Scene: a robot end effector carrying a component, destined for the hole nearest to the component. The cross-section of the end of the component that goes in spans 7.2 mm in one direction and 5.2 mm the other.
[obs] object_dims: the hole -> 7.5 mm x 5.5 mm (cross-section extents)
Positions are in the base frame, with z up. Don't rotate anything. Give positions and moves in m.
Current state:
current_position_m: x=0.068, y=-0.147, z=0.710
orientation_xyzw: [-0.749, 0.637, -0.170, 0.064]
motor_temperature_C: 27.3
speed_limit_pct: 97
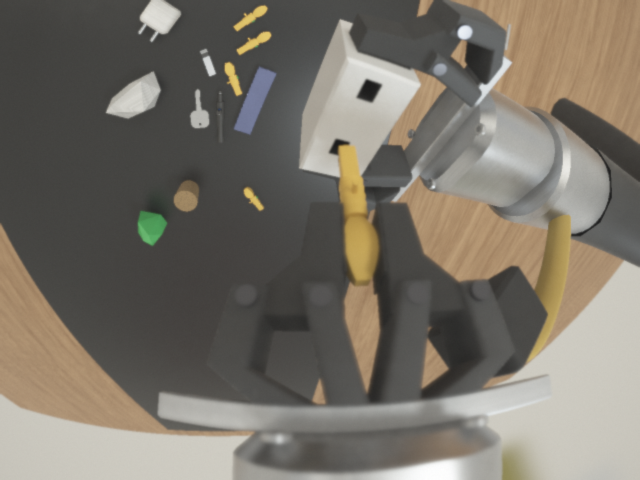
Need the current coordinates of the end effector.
x=0.068, y=-0.147, z=0.710
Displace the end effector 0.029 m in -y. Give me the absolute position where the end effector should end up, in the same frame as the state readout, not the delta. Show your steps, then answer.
Now at x=0.068, y=-0.147, z=0.710
Move by x=0.000, y=-0.029, z=0.000
x: 0.068 + 0.000 = 0.068
y: -0.147 - 0.029 = -0.176
z: 0.710 + 0.000 = 0.710
So: x=0.068, y=-0.176, z=0.710
